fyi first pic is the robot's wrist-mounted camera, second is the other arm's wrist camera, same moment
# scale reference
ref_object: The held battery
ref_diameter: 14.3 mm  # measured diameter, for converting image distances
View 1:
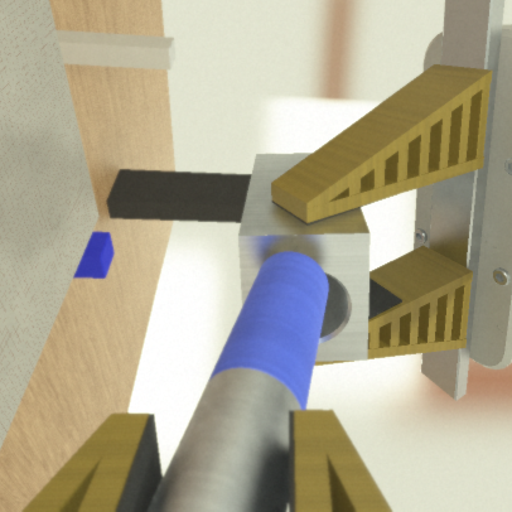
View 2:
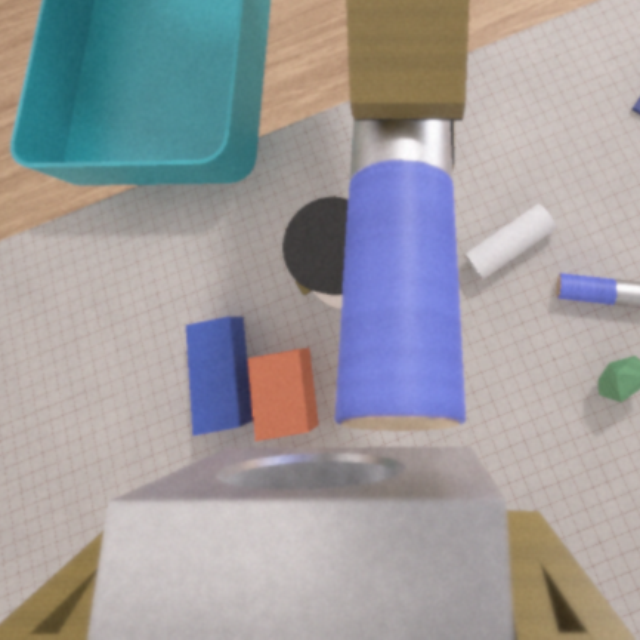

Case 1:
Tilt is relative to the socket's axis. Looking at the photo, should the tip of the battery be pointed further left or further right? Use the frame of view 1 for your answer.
It should be pointed further left.
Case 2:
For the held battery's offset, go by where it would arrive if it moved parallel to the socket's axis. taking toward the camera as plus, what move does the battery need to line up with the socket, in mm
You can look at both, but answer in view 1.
-8.8 mm
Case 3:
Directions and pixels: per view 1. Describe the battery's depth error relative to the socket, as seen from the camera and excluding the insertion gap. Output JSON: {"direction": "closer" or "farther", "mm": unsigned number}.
{"direction": "closer", "mm": 8.8}
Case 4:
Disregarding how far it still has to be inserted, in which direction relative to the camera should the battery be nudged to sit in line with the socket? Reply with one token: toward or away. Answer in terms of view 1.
away
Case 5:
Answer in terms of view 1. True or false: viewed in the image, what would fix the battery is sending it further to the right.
True
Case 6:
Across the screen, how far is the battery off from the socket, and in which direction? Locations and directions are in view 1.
2.8 mm to the left
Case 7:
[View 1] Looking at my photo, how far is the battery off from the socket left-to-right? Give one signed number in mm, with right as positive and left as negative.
-2.8 mm
